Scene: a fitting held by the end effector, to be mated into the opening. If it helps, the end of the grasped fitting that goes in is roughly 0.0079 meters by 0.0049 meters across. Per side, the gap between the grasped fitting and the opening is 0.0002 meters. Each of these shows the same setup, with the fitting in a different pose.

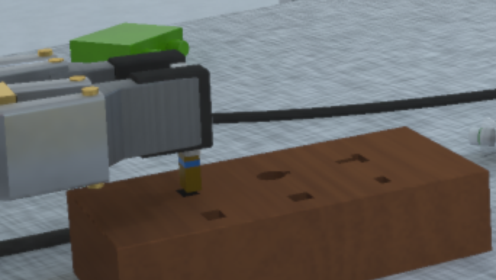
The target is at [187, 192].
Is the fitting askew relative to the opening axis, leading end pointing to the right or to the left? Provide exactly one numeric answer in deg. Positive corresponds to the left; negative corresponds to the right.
0

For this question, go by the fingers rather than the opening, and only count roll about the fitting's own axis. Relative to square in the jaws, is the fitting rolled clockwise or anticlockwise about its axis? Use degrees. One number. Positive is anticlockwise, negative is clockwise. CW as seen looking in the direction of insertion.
-3

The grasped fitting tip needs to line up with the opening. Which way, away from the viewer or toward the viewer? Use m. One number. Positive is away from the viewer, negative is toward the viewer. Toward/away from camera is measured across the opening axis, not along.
-0.0006

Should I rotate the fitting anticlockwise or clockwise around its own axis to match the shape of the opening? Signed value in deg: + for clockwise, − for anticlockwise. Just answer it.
-3

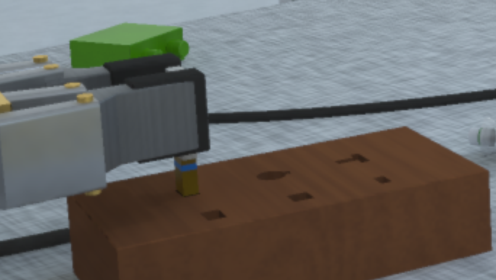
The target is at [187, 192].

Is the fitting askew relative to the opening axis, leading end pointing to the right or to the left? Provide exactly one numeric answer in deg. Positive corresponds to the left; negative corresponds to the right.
0

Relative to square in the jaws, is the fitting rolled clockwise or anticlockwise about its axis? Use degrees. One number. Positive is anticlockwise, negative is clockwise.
0

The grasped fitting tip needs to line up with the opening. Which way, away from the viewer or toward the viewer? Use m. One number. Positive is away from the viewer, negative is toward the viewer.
0.0000

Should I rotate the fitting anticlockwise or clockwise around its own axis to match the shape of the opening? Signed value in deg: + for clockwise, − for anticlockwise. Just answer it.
0

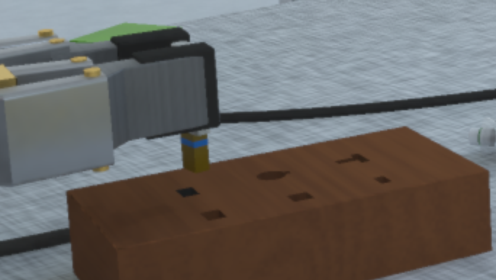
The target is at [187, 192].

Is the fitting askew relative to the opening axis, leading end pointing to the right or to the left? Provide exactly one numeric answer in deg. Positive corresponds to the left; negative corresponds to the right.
0

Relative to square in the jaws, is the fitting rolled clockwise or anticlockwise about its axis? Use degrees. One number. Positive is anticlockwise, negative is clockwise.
12

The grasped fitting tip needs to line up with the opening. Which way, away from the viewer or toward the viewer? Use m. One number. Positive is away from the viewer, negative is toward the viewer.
0.0101

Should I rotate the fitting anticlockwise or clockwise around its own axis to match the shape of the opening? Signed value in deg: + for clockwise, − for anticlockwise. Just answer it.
12

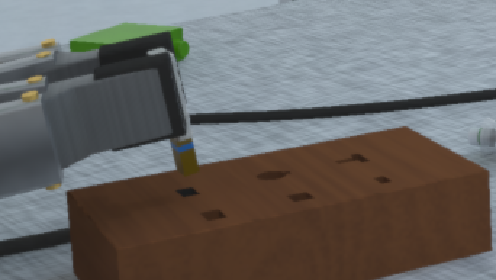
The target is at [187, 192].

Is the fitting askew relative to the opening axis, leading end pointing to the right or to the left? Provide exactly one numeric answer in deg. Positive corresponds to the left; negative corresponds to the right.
-8

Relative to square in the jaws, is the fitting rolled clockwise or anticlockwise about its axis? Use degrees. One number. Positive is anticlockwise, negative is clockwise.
19

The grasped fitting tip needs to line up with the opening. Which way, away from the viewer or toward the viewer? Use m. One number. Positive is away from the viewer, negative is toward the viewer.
0.0027

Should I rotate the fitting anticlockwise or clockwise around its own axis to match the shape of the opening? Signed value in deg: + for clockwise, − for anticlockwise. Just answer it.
2

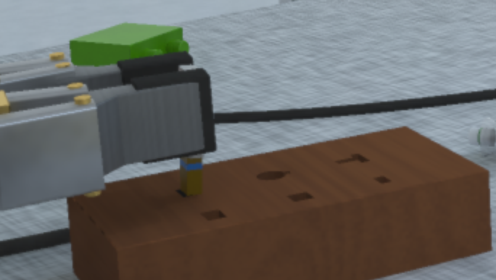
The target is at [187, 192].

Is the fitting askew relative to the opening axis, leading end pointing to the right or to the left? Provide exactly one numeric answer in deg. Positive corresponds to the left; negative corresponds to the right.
4

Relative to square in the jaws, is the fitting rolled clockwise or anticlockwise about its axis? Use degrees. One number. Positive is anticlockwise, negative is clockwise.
4

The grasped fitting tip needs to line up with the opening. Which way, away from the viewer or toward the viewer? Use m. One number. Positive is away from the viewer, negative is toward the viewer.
0.0032

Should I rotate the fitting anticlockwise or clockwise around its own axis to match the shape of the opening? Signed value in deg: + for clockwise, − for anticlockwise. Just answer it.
-2

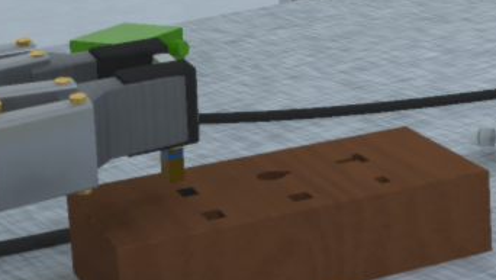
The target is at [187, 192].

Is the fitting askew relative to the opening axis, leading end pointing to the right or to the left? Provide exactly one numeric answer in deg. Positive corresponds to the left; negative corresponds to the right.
1

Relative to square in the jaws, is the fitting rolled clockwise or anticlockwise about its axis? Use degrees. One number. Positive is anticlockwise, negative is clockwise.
0

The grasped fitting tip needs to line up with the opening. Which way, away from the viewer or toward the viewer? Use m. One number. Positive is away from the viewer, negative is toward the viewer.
0.0005

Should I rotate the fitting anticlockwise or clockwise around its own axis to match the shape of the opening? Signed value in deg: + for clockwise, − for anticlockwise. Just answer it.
3

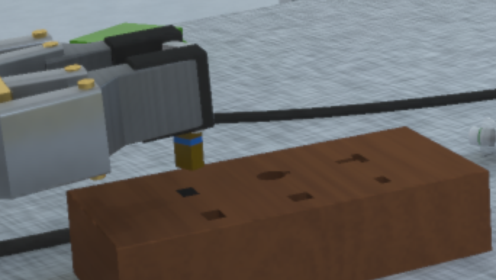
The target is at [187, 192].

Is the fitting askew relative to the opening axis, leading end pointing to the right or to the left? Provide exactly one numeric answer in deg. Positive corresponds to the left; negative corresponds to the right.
0

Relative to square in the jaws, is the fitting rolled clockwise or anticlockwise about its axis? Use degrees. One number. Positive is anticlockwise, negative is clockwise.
25

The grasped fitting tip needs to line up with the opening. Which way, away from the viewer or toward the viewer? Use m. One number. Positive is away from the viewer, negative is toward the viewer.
0.0041

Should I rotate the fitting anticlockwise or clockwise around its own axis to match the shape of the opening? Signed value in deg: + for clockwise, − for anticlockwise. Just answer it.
25

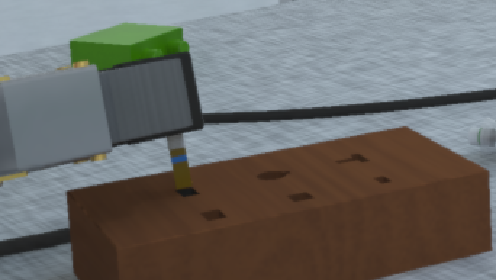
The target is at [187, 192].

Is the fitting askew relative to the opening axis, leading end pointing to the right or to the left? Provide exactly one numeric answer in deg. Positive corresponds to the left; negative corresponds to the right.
-6

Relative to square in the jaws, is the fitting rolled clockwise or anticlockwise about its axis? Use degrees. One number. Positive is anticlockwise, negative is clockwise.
-23

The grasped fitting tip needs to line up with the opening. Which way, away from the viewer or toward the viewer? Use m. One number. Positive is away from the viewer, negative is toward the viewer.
-0.0014

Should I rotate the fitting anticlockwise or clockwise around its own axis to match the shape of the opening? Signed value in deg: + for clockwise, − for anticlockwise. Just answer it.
-15
